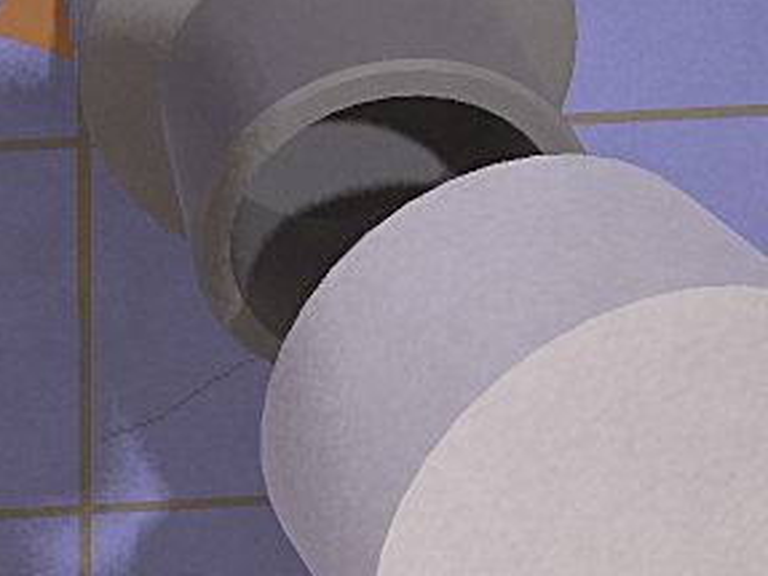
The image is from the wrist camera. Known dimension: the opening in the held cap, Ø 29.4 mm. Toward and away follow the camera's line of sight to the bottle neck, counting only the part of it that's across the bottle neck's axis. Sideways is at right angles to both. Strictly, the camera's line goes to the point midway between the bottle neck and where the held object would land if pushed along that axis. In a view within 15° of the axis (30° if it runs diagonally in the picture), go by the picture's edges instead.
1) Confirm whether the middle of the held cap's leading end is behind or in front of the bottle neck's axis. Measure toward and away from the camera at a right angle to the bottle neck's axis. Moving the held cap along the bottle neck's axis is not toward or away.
Behind

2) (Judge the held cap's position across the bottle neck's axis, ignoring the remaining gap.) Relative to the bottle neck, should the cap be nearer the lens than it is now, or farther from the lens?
Nearer

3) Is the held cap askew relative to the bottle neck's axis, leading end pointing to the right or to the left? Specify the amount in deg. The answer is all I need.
Left, 14 degrees

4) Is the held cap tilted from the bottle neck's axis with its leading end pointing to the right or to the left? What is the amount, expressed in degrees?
Left, 14 degrees

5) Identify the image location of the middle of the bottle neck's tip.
x=395, y=237

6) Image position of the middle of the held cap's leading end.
x=503, y=386

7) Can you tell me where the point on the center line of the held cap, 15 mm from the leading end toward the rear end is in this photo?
x=640, y=539

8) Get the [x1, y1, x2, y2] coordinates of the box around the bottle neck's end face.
[201, 70, 589, 389]

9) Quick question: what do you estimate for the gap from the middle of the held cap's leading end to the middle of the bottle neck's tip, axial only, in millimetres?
13.0 mm
